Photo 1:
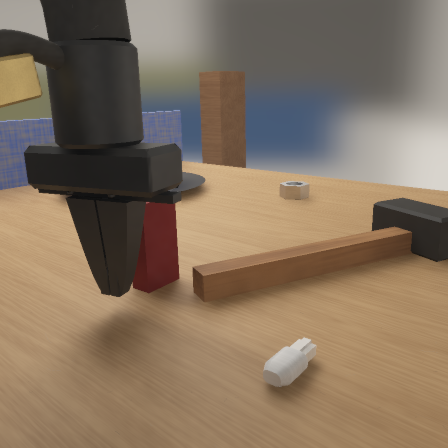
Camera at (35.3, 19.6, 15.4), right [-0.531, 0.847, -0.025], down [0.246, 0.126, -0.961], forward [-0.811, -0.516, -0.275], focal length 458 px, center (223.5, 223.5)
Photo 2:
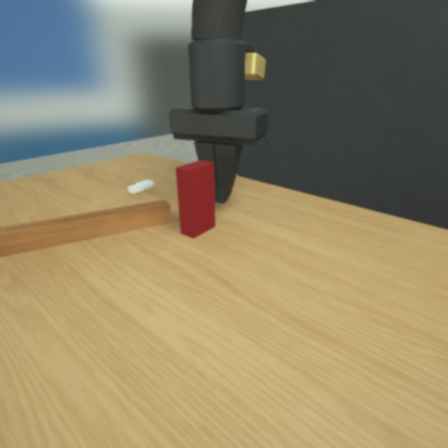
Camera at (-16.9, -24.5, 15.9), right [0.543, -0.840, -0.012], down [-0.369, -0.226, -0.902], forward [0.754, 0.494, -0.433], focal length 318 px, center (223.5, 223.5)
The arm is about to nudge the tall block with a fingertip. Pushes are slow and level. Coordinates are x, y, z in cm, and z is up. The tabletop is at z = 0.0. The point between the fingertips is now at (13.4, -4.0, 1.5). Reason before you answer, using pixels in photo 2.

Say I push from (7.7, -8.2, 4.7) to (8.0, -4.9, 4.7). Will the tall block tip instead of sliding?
Center of mass: (196, 199)
Path: (222, 196) to (197, 190)
The push is 4.7 cm up, and the edge of the base is 0.9 cm past the center of mass.
Tipping takes table friction over about 0.2, and most tables have more.
Answer: Yes
